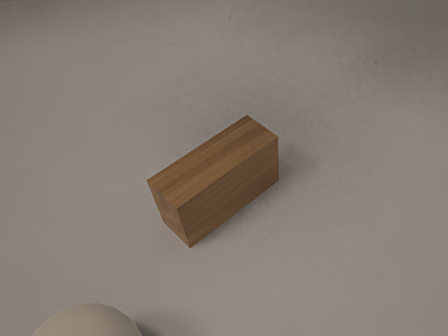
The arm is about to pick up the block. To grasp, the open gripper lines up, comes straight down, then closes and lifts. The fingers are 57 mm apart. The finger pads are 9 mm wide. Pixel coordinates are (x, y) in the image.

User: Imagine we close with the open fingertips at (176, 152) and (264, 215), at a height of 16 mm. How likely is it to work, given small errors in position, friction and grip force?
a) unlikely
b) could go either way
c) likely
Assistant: c
